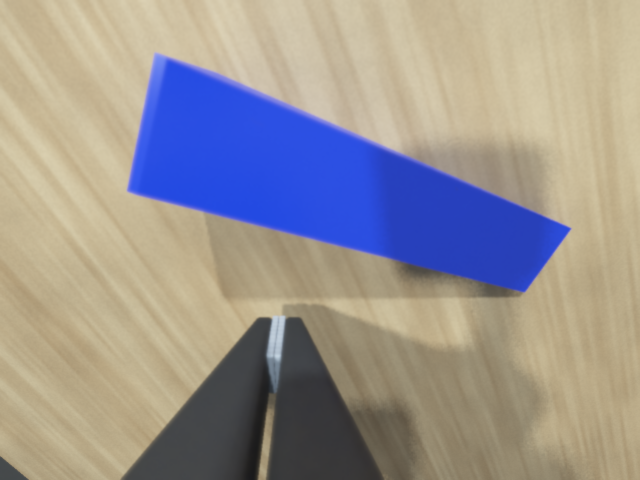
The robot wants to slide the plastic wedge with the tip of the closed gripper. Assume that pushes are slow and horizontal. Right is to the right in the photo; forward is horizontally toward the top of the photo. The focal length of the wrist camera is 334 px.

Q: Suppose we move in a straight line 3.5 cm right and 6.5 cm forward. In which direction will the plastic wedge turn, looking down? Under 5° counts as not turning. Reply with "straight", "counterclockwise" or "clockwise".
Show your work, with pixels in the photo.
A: The push goes from [280, 333] to [409, 117].
In the photo, it goes mostly up.
The center of mass is at [342, 183].
The push's line passes right of the center of mass.
Pushing up, right of the center of mass, turns it counterclockwise.
Answer: counterclockwise
